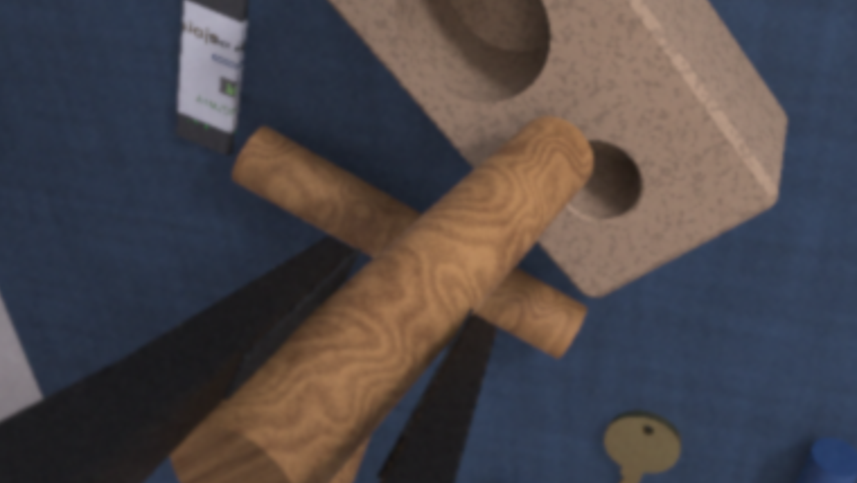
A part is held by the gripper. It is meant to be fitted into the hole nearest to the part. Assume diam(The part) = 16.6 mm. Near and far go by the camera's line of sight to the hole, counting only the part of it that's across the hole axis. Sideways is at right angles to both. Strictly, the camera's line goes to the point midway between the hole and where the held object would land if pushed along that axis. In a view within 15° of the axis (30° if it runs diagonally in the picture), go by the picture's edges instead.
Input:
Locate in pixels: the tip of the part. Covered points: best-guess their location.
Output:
(553, 155)
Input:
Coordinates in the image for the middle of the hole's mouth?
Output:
(597, 182)
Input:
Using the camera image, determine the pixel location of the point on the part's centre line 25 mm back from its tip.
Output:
(501, 209)
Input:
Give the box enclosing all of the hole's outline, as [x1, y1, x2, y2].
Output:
[554, 142, 641, 220]
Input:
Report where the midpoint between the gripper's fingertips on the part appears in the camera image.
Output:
(407, 295)
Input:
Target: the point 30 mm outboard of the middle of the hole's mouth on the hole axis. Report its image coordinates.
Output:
(562, 259)
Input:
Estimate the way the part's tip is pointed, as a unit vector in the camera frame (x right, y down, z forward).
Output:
[0.29, -0.49, 0.82]
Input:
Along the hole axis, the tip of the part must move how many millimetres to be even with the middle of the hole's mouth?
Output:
8.9 mm
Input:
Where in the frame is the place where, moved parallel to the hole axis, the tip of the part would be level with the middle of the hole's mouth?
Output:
(564, 136)
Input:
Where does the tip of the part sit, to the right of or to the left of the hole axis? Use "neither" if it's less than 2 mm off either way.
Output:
Left
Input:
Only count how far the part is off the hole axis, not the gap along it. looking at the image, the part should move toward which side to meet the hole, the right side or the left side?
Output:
the right side
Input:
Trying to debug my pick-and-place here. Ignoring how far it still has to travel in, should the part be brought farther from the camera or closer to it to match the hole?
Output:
Farther
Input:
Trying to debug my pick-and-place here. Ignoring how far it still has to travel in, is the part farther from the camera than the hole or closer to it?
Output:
Closer
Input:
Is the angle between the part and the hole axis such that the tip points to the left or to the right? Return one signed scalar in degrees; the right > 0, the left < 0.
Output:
8
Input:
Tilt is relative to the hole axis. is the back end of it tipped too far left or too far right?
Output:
left
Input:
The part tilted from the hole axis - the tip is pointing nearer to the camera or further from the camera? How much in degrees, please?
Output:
1° further
